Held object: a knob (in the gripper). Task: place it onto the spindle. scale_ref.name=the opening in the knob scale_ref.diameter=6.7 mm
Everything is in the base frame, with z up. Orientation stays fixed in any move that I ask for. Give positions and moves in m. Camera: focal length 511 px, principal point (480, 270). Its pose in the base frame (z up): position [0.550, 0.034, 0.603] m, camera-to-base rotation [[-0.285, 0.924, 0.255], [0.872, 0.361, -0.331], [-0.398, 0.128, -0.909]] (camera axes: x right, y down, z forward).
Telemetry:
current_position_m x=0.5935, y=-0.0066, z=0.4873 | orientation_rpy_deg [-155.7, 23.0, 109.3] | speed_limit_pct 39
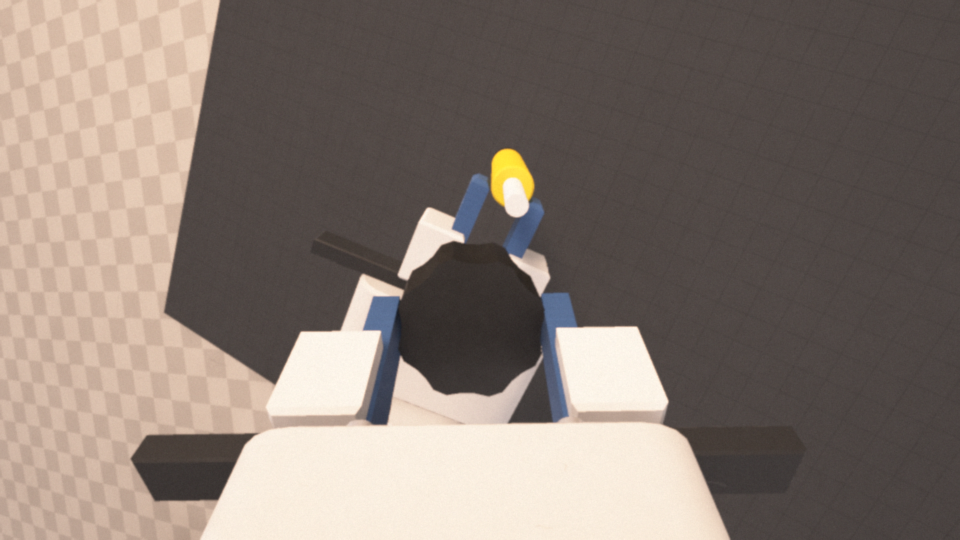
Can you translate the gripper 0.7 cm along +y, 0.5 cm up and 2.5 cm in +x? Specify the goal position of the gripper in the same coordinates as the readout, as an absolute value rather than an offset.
x=0.6185, y=0.0004, z=0.4923
